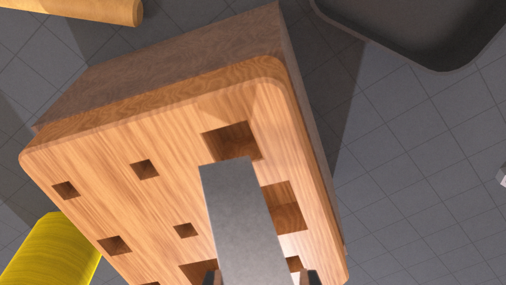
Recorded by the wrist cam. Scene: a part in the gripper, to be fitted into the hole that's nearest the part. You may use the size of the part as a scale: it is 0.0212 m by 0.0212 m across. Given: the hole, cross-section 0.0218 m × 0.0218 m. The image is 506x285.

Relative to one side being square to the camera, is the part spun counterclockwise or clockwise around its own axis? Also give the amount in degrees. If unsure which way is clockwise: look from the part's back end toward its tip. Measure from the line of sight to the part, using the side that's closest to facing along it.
6.0° clockwise
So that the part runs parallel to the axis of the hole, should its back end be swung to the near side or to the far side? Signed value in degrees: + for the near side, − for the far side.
+9.4
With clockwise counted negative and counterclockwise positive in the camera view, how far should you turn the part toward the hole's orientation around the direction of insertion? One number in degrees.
+18.1°
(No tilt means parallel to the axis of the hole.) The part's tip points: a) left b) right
a
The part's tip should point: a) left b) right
b
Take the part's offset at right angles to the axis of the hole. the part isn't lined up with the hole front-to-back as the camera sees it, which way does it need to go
forward, toward the camera
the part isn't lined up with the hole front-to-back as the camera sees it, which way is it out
back, away from the camera
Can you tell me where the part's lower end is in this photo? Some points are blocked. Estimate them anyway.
(225, 175)
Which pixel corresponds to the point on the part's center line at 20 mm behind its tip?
(236, 215)
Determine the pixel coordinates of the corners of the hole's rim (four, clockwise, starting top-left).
(200, 133), (247, 120), (263, 158), (219, 169)
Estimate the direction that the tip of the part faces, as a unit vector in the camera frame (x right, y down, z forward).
[-0.27, -0.72, 0.64]
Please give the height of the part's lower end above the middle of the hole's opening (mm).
15.3
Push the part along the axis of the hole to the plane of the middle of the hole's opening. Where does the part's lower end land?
(228, 153)
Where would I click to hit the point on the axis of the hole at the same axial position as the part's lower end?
(229, 168)
